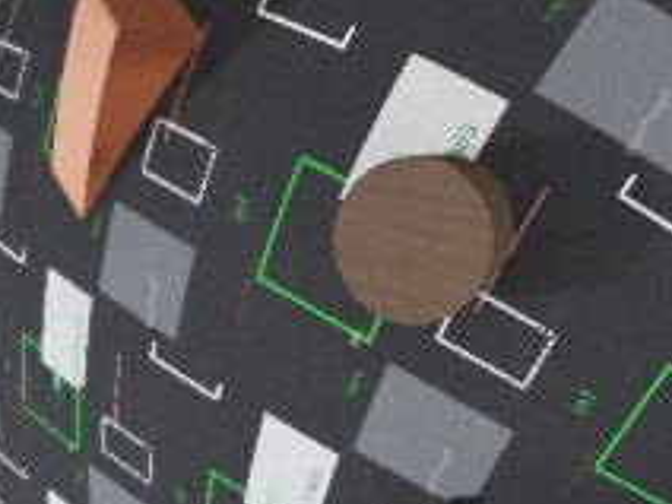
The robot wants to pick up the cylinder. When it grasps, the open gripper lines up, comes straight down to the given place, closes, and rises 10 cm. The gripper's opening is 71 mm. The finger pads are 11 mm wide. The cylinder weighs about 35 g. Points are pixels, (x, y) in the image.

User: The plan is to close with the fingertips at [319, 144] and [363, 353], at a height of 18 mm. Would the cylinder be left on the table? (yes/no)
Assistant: yes
